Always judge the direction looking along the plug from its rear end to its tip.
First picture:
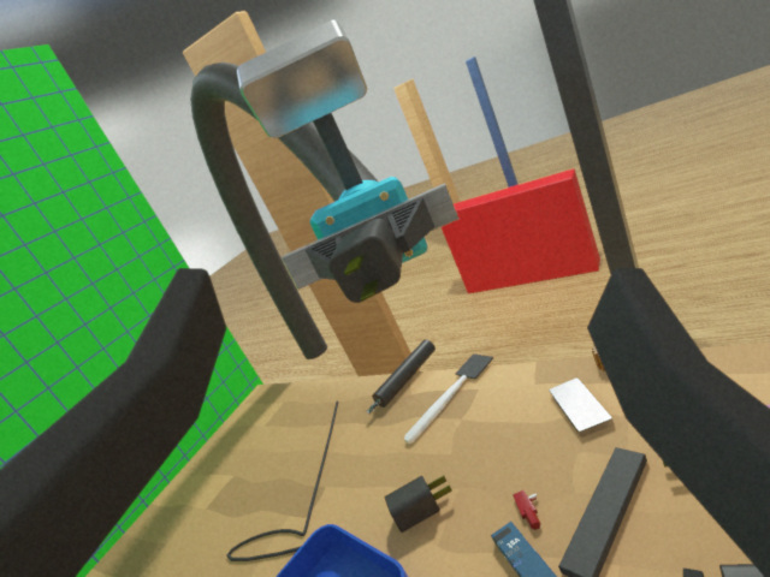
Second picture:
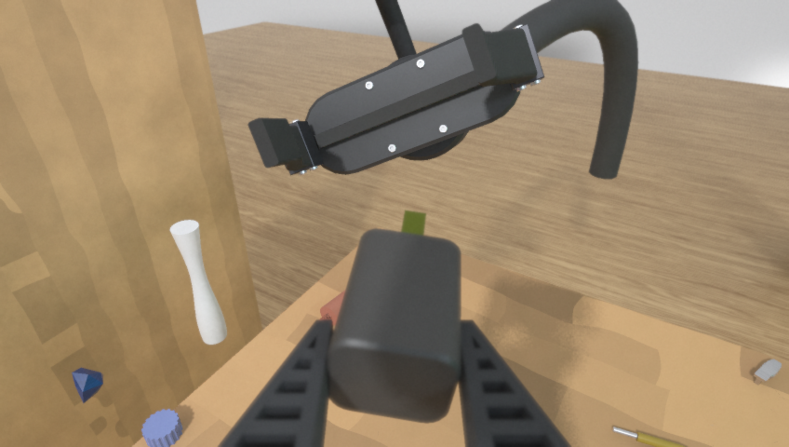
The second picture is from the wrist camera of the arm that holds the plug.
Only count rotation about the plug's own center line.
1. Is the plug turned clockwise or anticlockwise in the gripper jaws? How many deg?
clockwise, 6.0°

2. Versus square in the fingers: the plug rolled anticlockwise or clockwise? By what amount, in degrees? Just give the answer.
clockwise, 6.0°
